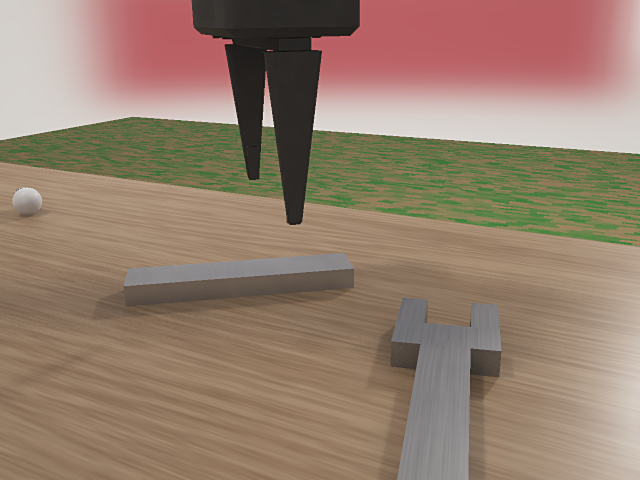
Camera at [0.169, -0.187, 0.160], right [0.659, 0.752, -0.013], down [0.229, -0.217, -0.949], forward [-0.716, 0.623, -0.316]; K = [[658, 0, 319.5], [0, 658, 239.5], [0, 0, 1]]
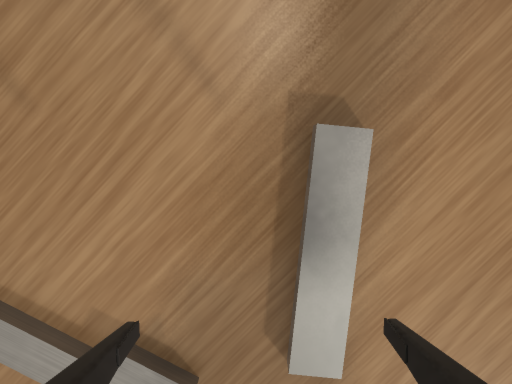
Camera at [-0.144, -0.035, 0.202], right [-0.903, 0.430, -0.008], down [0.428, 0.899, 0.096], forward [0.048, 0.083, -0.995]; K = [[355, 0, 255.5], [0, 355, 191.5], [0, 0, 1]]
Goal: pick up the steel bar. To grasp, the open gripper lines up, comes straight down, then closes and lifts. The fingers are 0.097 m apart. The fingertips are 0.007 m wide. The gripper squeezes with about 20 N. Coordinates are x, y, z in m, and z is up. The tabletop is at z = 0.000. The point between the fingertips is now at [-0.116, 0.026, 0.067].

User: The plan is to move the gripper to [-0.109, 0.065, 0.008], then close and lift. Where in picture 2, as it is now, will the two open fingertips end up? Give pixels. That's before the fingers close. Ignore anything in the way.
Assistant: [192, 342] and [361, 340]

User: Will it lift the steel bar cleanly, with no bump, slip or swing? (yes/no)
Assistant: no

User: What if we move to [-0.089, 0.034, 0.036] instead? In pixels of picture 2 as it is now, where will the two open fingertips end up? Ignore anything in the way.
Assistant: [117, 334] and [315, 332]

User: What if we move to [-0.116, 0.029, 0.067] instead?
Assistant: [142, 334] and [386, 331]
